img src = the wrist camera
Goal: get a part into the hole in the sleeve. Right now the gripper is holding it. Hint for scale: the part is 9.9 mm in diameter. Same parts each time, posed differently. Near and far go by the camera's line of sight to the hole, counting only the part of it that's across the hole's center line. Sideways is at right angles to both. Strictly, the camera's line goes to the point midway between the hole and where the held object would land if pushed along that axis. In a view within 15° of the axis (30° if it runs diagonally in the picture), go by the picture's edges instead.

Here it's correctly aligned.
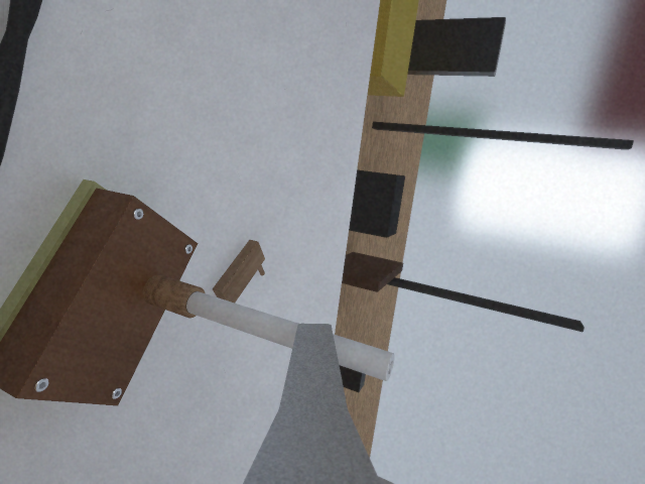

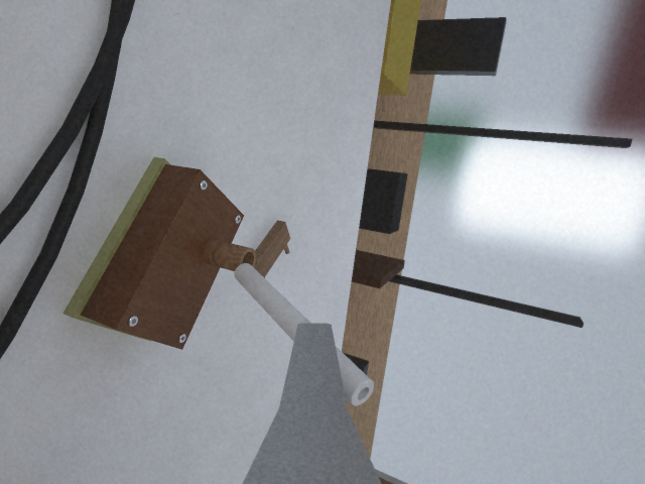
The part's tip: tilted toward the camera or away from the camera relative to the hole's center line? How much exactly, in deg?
Away, 23°
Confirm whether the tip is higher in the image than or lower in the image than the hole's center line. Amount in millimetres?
Lower, 6.0 mm
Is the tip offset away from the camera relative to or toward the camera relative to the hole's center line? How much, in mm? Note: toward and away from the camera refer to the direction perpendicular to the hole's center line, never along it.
Toward, 9.5 mm
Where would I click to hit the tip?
(243, 272)
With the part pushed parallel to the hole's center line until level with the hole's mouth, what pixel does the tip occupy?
(234, 269)
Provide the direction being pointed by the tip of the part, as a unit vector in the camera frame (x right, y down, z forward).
[-0.58, -0.39, 0.72]
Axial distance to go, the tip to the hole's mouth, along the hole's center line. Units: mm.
5.5 mm

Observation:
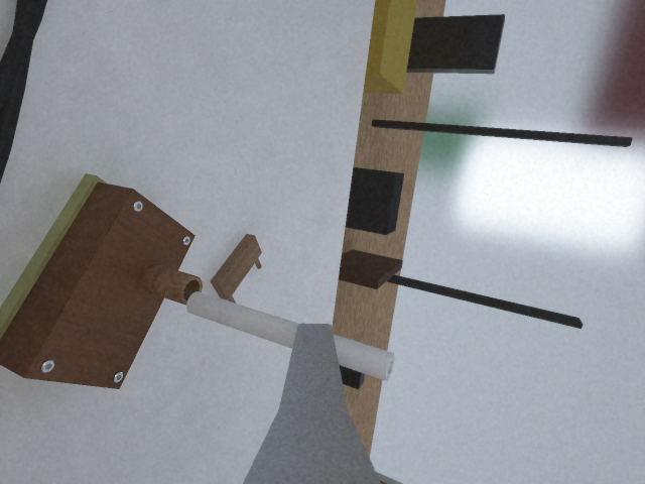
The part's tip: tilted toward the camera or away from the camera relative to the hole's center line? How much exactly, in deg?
0°
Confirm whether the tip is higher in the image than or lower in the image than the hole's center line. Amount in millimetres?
Lower, 4.6 mm
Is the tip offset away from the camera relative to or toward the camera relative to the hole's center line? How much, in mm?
Toward, 5.0 mm
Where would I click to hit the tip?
(194, 302)
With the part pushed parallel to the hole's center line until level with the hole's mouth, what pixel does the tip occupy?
(181, 297)
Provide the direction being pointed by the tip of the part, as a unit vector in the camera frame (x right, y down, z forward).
[-0.90, -0.19, 0.39]
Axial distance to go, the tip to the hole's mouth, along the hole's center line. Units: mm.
8.0 mm

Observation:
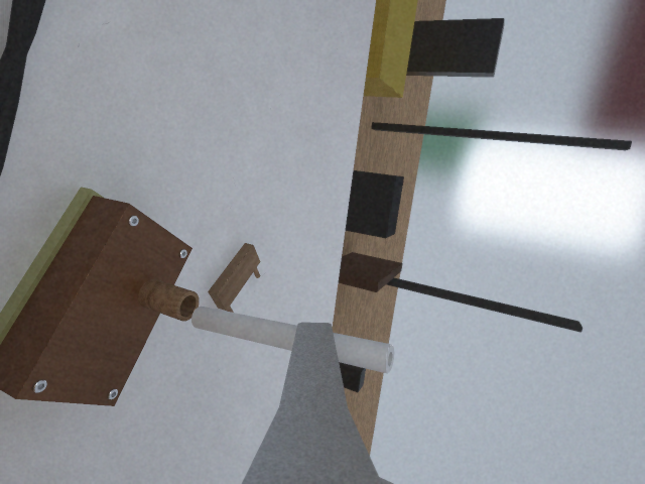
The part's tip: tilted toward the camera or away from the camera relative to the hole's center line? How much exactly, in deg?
Away, 6°
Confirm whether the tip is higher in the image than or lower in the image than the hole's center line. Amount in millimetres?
Lower, 2.9 mm
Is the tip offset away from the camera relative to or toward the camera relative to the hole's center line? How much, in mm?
Away, 2.1 mm
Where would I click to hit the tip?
(199, 317)
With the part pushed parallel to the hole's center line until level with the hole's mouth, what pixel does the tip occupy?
(188, 313)
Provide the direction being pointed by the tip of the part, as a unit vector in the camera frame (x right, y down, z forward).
[-0.88, -0.07, 0.46]
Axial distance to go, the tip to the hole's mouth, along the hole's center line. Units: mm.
6.7 mm

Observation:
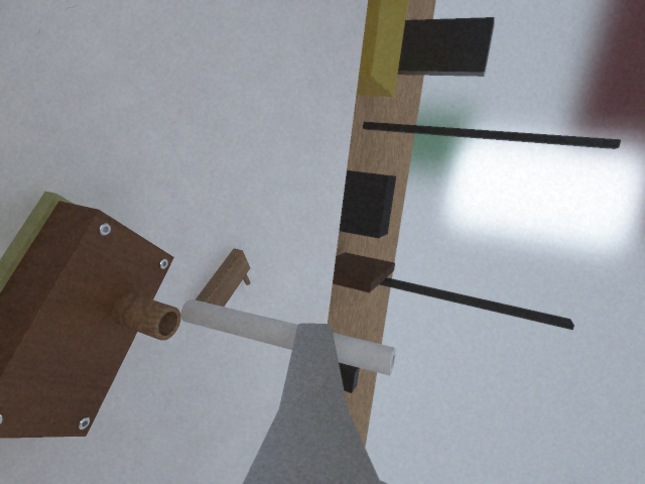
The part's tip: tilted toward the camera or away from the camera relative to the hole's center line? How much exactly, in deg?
Toward, 1°
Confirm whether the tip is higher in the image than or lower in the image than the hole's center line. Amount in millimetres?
Higher, 7.6 mm
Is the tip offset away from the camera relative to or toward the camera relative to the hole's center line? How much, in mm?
Away, 8.4 mm
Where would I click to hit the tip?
(188, 310)
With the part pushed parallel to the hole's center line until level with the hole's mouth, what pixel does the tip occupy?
(188, 310)
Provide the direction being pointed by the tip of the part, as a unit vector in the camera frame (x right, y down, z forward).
[-0.93, -0.14, 0.34]
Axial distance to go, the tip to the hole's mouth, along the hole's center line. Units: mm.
0.4 mm

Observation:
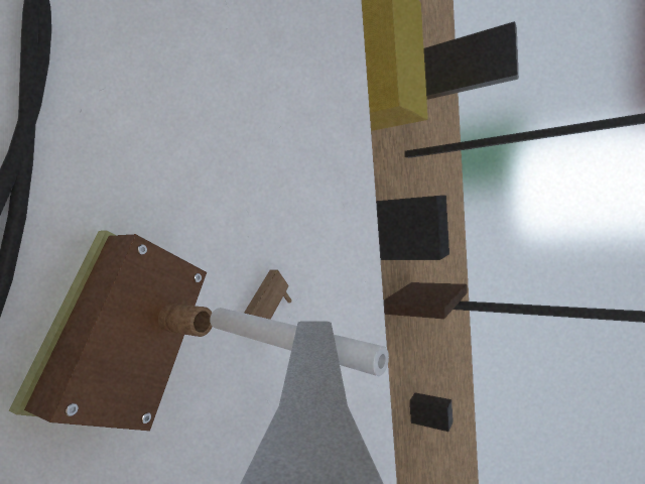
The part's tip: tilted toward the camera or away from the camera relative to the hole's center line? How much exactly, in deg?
Away, 6°
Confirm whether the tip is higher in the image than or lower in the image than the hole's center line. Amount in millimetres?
Higher, 2.6 mm
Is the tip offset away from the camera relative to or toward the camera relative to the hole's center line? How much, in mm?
Away, 4.3 mm
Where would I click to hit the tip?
(218, 318)
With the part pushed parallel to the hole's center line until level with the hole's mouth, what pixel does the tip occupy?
(210, 317)
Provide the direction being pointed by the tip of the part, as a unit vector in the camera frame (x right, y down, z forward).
[-0.78, -0.04, 0.63]
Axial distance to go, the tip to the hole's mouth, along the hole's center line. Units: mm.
6.1 mm

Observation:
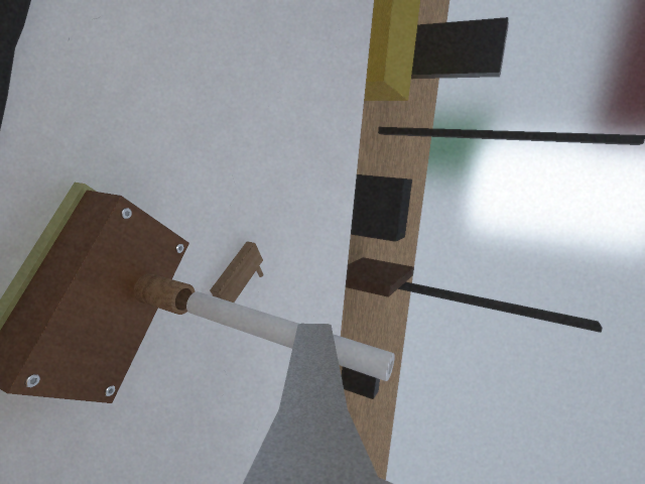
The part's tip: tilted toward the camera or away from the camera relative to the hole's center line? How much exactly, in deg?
Toward, 2°
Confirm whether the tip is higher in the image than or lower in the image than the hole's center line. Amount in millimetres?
0.0 mm
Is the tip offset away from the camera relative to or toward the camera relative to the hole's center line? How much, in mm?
Away, 0.1 mm
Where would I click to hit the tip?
(194, 302)
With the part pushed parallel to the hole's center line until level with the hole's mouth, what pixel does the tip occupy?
(183, 299)
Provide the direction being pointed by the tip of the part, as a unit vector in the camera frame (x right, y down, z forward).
[-0.90, -0.19, 0.39]
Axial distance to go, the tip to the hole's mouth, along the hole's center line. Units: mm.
6.5 mm

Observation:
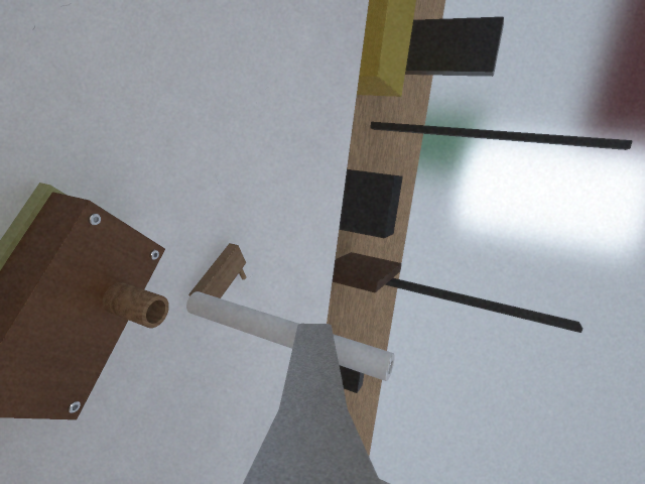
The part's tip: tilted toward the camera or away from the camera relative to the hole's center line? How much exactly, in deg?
0°
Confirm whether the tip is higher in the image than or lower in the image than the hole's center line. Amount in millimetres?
Higher, 8.8 mm
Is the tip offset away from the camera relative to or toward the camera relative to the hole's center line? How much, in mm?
Away, 9.9 mm
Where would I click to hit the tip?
(194, 302)
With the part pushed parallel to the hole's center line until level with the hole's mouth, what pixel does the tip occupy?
(179, 297)
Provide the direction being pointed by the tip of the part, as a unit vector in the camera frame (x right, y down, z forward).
[-0.90, -0.19, 0.39]
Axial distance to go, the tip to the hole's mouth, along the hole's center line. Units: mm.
8.8 mm
